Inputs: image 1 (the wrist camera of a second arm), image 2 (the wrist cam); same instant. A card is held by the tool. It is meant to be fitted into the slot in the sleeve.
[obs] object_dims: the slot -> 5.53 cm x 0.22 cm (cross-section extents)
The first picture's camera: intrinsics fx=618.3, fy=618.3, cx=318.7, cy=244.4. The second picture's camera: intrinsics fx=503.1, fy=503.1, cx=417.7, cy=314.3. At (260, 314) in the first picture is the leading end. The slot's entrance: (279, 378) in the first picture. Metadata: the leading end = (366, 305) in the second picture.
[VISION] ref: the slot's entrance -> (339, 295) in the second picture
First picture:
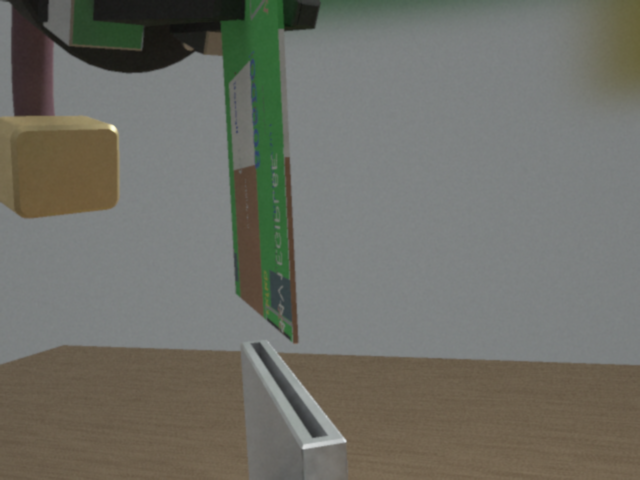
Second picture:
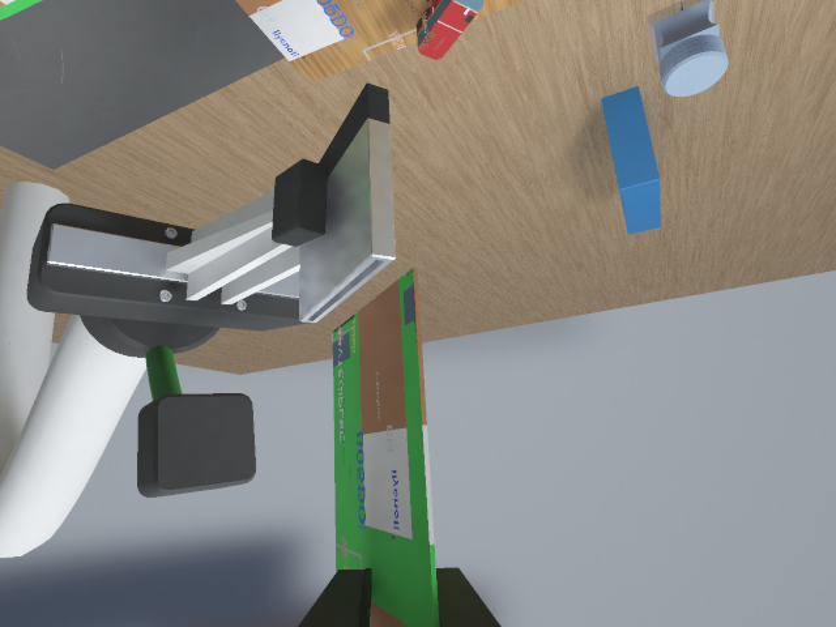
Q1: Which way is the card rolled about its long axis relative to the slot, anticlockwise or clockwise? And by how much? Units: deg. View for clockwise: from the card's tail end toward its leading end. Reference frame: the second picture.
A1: 3° anticlockwise

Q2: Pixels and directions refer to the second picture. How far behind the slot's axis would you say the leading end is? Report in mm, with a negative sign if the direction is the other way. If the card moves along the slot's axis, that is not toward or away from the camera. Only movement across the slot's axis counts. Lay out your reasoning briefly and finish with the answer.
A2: The second picture: leading end at (366, 305), slot at (339, 295)
The first picture: leading end at (260, 314), slot at (279, 378)
Let g be the gap along the axis, d the offset away from the second picture's camera, and s the offset to the right in the second picture
s ≈ 6.9 mm
In the second picture it looks 2.2 mm out along the axis: 0.95 g + 0.31 d - 0.01 s = 2.2
In the first picture it looks 12.9 mm out along the axis: 0.96 g - 0.25 d + 0.15 s = 12.9
Solving: g = 7.9 mm, d = -17.0 mm
Answer: -17.0

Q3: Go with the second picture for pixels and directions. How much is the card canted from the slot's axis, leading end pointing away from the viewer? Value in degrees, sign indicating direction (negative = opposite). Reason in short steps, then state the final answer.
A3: If it were straight, the card would be seen about 73° from end-on
It's seen about 74° from end-on
Its tail end leans 74 - 73 = 1° away from the viewer, so its leading end points toward the viewer
Answer: -1

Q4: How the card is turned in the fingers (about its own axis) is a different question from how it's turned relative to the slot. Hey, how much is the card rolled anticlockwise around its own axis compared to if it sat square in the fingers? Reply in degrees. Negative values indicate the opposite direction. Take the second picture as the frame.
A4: -24
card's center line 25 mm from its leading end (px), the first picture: (254, 190)
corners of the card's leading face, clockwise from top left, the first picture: (236, 295), (240, 295), (296, 342), (291, 342)
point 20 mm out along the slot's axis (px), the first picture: (272, 264)
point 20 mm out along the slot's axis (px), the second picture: (339, 368)
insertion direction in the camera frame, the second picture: [-0.05, -0.96, 0.27]
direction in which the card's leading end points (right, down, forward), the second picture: [-0.06, -0.96, 0.26]
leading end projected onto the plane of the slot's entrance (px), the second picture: (365, 273)
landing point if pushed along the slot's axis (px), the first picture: (263, 352)

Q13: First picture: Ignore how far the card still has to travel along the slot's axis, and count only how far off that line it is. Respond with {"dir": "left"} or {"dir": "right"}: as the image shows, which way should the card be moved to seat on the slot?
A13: {"dir": "right"}

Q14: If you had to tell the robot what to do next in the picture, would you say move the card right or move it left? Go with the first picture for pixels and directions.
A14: I'd say move it right.

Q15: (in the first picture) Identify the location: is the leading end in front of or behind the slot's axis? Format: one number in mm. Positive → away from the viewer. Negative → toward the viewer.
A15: 18.2

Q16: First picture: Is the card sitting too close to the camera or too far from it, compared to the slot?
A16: Too far
